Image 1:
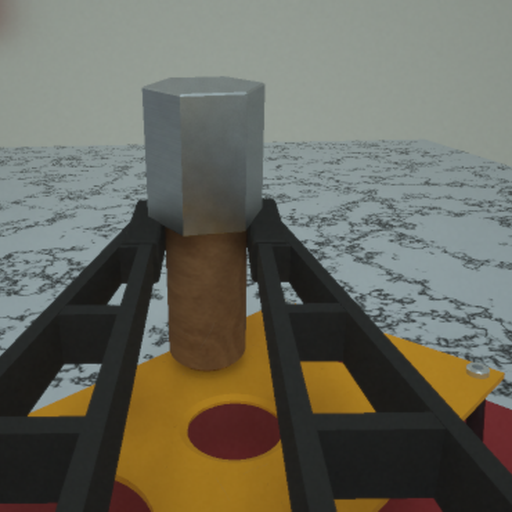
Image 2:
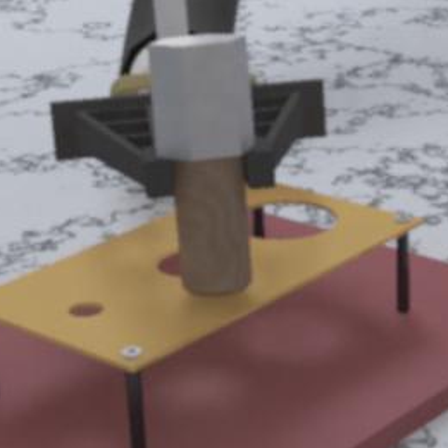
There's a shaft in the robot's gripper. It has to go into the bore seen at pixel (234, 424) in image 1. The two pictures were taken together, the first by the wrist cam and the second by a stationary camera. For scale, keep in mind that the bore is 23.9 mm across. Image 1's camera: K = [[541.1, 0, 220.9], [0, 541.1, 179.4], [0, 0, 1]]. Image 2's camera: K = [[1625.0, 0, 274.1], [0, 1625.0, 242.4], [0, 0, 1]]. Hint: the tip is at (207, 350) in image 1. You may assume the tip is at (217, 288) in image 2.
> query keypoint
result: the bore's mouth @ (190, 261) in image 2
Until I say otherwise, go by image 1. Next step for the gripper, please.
Swing the shaft's tail end 9° to the far side, pivoting on its tip. Move the shaft 6.9 mm right and 33.0 mm to the near side. Then slide it straight in.
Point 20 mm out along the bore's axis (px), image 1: (232, 350)
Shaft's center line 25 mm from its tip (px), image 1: (206, 278)
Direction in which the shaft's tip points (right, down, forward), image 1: [0.00, 0.95, 0.32]
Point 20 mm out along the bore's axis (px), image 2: (187, 208)
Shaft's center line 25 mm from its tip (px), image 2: (211, 214)
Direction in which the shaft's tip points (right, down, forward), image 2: [0.07, 0.97, 0.22]
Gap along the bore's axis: 3.3 mm
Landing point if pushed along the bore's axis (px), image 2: (218, 297)
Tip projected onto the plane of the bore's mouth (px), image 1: (207, 360)
